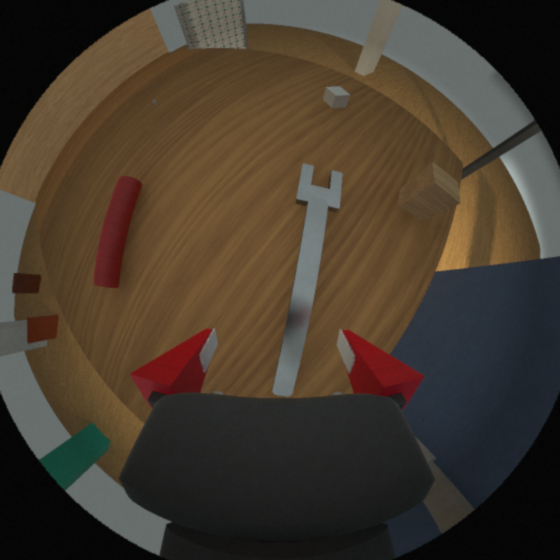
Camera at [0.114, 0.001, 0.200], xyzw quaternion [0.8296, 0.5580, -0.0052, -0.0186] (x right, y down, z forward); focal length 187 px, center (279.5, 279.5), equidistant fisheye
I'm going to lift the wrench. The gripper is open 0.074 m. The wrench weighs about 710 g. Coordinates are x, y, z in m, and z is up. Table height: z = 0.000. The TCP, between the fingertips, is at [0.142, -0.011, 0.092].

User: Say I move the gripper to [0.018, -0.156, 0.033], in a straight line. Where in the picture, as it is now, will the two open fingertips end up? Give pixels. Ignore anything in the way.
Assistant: [107, 261] and [145, 258]

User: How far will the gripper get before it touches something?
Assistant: About 0.190 m

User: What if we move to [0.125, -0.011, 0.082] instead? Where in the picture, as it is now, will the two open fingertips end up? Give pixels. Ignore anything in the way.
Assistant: [211, 308] and [324, 309]

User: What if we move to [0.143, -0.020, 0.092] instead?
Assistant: [205, 341] and [325, 344]

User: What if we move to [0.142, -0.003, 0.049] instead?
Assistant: [241, 319] and [330, 320]

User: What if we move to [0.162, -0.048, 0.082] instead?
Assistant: [190, 372] and [292, 379]

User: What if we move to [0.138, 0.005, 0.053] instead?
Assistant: [247, 312] and [338, 312]

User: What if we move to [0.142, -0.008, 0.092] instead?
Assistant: [220, 334] and [342, 335]

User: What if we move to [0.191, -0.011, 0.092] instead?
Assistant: [249, 401] and [357, 395]
